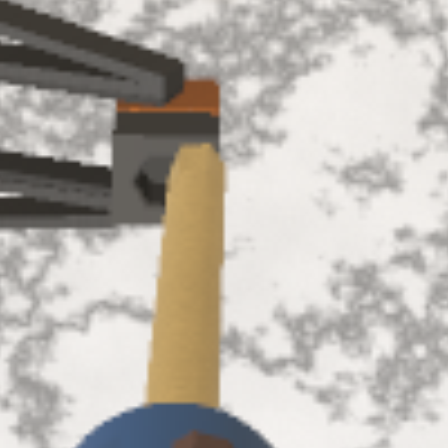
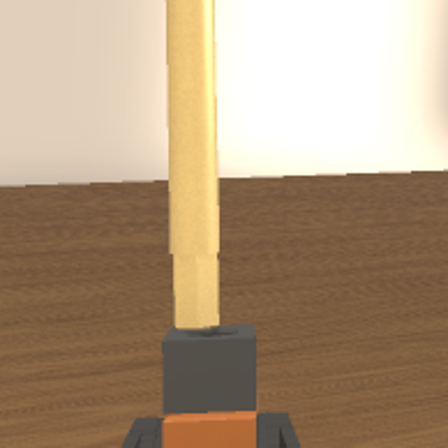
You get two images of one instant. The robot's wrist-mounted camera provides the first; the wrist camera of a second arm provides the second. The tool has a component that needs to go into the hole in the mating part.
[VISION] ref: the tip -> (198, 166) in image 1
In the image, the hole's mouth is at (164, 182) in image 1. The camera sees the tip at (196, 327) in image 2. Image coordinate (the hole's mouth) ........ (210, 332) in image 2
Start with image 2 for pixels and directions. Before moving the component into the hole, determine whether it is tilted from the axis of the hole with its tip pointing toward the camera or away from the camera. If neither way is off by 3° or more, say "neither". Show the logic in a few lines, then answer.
If it were straight, the component would be seen about 82° from end-on
It's seen about 81° from end-on
Its tail end leans 82 - 81 = 1° toward the camera, so its tip points away from the camera
=> neither
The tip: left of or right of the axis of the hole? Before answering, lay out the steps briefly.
Tip at (196, 327), hole at (210, 332)
Gap along the axis ≈ 0.2 mm
Pushed straight in, it lands at (196, 328)
Its miss has a component of 14.3 px left
Scale that way ≈ 7.57 px/mm
Offset = 14.3 / 7.57 = 1.9 mm
=> left
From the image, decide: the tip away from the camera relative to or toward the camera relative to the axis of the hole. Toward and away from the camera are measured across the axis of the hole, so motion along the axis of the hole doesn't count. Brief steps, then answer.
Image 2: tip at (196, 327), hole at (210, 332)
Image 1: tip at (198, 166), hole at (164, 182)
Let g be the gap along the axis, d the offset away from image 2's camera, and s the offset to the right in image 2
s ≈ -1.9 mm
In image 2 it looks 0.8 mm out along the axis: 0.99 g + 0.14 d = 0.8
In image 1 it looks 3.8 mm across the axis (right is positive): 1.0 d + 0.07 s = 3.8
Solving: g = 0.3 mm, d = 3.9 mm
=> away
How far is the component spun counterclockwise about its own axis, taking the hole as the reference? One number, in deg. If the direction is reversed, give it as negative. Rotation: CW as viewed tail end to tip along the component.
+7
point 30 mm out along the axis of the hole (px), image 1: (160, 281)
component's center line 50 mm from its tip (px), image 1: (185, 341)
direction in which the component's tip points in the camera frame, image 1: [-0.07, -0.28, 0.96]
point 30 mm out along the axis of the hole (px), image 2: (207, 104)
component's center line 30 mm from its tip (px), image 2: (192, 105)
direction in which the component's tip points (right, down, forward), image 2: [0.03, 1.00, -0.07]
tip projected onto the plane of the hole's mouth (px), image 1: (198, 166)
